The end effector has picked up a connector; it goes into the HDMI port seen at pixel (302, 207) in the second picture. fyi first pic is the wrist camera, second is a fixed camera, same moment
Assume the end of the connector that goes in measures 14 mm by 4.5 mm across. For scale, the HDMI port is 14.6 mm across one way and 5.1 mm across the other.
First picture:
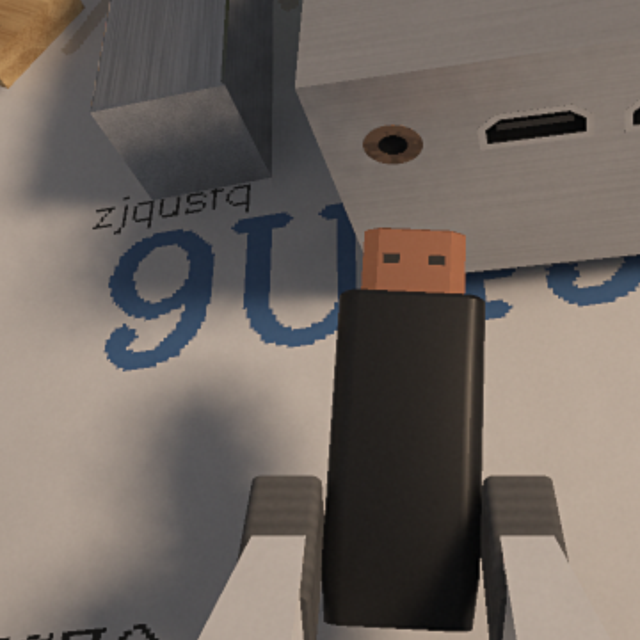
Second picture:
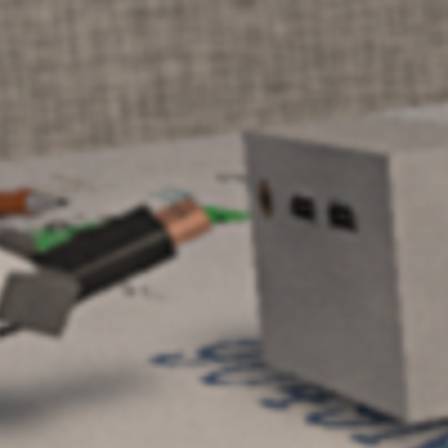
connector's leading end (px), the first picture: x=415, y=232
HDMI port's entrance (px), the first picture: x=535, y=126
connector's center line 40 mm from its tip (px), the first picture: x=401, y=539
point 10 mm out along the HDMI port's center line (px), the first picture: x=542, y=180
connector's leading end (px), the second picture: x=200, y=211
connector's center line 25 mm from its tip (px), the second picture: x=92, y=261
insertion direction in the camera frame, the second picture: [0.89, -0.14, 0.44]
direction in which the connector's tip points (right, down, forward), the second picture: [0.86, -0.43, 0.26]
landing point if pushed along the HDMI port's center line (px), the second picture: x=270, y=201
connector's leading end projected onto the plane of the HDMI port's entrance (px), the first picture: x=413, y=143
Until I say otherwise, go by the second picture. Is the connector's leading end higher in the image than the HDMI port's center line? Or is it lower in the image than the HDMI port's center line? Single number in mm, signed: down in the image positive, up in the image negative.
-2.1
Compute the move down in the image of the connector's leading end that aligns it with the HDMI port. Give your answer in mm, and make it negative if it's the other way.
2.1
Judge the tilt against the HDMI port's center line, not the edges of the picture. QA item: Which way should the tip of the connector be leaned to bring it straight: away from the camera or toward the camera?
The tip should be leaned 9° away from the camera.
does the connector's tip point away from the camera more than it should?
no
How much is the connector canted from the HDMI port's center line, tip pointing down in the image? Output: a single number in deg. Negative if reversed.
-17
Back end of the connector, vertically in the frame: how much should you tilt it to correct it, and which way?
17°, up
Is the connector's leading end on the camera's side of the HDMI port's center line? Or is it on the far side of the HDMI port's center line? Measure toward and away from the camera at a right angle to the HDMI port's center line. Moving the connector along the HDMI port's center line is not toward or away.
far side
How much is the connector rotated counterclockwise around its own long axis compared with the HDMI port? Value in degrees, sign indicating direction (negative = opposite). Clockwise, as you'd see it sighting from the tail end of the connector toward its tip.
-11
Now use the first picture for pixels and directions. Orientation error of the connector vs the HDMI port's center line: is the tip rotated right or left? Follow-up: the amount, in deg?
right, 5 deg
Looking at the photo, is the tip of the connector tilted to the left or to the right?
To the right.
